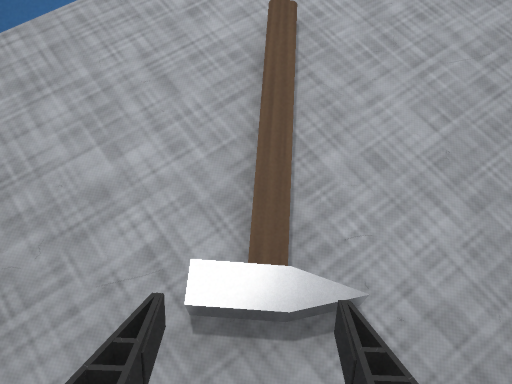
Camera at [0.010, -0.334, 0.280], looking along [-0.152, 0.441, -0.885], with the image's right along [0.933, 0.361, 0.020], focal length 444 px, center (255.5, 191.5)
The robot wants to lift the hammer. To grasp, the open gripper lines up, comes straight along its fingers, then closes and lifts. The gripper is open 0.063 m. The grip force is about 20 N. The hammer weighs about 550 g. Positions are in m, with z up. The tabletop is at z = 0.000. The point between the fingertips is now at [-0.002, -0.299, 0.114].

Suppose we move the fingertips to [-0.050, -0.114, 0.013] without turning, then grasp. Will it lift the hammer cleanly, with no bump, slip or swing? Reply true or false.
false

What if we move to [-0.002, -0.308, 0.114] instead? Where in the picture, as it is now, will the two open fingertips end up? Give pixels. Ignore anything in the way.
[153, 334] and [328, 340]

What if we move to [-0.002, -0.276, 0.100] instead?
[195, 267] and [344, 272]

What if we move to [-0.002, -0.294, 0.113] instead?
[171, 297] and [339, 304]

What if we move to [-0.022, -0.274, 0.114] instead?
[148, 234] and [305, 240]

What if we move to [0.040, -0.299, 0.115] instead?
[272, 353] and [450, 360]

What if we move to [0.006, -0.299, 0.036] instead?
[204, 350] and [325, 355]

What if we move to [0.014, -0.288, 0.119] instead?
[216, 295] and [389, 301]

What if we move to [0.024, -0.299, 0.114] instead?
[230, 336] and [405, 343]
